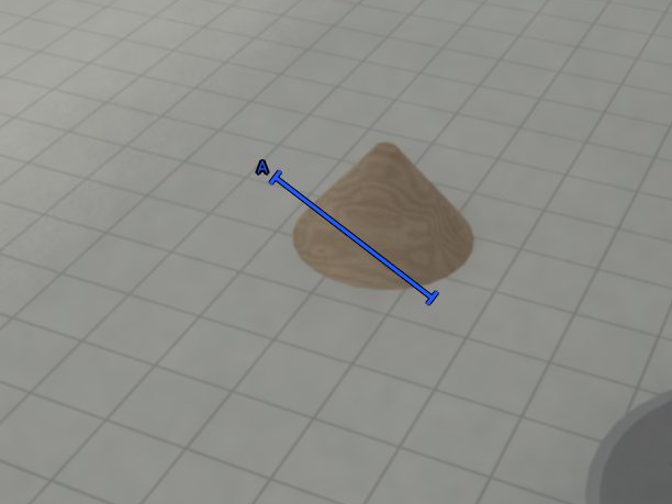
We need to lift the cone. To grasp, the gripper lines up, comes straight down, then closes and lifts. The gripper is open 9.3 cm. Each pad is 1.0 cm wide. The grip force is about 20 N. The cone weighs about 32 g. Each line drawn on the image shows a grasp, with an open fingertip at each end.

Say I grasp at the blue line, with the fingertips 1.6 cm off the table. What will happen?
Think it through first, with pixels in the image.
Open fingertips: (275, 177) and (432, 298)
Way in: clear.
The fingers overlap it by 0.3 cm from their tips.
They only catch its edge, so the first finger pushes it aside.
Answer: A finger catches its edge, and pushes it aside.
